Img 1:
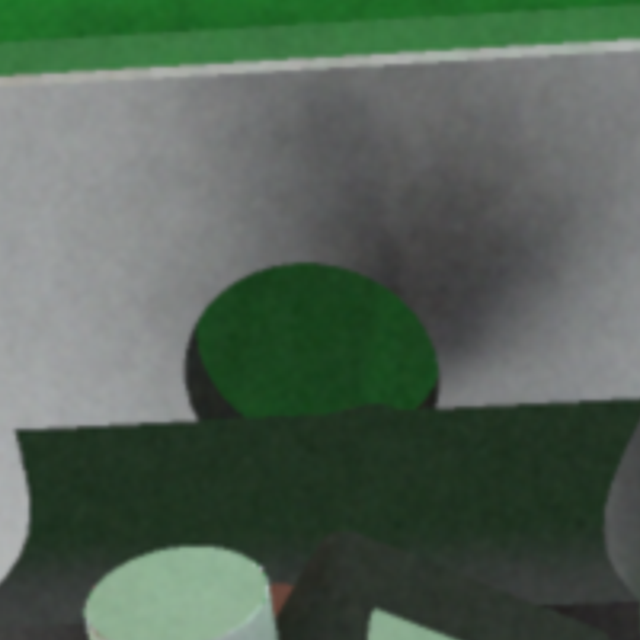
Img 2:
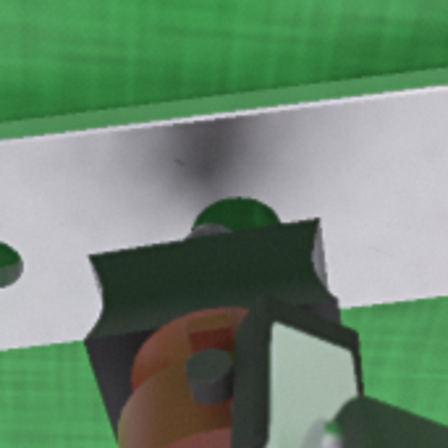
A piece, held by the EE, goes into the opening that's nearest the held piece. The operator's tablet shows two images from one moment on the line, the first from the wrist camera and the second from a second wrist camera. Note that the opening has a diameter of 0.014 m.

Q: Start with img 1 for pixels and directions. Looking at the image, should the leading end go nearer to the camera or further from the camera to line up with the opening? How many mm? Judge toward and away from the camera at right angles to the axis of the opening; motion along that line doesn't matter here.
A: Nearer, 1.6 mm
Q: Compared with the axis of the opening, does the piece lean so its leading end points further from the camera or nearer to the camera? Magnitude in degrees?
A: Nearer, 2°
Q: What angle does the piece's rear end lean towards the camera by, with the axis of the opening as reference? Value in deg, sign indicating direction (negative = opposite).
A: -2
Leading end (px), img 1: (378, 460)
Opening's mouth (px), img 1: (311, 378)
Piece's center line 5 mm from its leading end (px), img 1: (368, 510)
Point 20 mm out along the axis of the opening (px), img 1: (270, 573)
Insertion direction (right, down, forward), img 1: [0.08, -0.54, 0.84]
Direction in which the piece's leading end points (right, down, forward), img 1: [0.10, -0.57, 0.82]
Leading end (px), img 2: (210, 242)
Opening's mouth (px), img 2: (237, 234)
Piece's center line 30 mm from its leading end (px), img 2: (224, 384)
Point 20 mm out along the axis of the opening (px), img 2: (244, 323)
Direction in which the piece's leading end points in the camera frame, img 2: [-0.10, -0.65, 0.75]
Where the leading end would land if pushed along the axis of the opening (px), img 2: (210, 223)
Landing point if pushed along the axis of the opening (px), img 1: (385, 418)
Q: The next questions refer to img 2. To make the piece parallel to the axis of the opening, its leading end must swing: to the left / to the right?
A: Right
